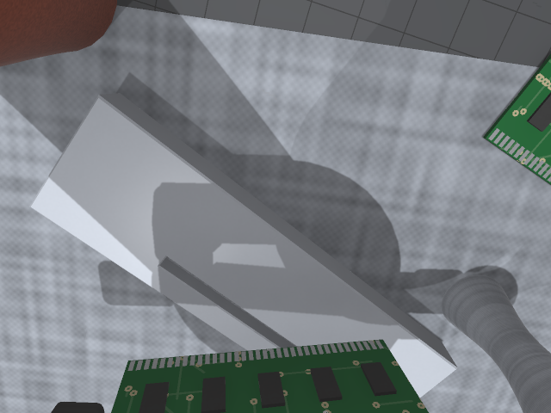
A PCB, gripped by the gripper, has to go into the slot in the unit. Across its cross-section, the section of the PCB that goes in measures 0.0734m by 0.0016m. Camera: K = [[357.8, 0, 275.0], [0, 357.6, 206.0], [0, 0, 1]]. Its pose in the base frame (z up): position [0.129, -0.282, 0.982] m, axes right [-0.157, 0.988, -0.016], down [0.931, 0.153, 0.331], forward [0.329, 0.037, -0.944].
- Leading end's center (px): (261, 351)
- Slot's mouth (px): (259, 327)
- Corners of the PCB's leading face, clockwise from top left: (134, 359), (377, 339), (377, 343), (134, 364)
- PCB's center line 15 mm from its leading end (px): (268, 393)
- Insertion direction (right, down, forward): [0.02, -0.33, 0.94]
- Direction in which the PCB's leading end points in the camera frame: [-0.14, -0.33, 0.93]
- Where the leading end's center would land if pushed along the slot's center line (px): (264, 321)
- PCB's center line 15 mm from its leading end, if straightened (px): (258, 394)

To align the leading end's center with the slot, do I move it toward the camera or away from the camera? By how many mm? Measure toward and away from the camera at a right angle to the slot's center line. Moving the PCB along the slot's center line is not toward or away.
Away, 3 mm

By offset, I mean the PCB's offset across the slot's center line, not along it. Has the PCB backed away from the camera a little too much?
No

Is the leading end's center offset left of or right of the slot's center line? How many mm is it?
Right, 1 mm

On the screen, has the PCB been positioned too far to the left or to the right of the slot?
It has been positioned too far to the right.

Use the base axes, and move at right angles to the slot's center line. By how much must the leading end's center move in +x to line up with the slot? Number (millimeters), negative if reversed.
3

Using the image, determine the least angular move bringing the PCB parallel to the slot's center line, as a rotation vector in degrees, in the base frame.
[9, 1, 0]

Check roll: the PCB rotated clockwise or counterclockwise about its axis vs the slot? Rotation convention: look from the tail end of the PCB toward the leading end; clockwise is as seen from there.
Counterclockwise

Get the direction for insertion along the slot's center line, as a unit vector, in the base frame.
[0.00, 0.00, -1.00]

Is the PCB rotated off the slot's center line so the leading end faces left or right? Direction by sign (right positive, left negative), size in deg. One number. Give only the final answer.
-9

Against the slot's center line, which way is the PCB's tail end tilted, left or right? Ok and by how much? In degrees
Right, 9 deg

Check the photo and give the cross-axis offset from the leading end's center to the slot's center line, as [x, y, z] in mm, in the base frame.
[2.7, -1.0, 0.0]
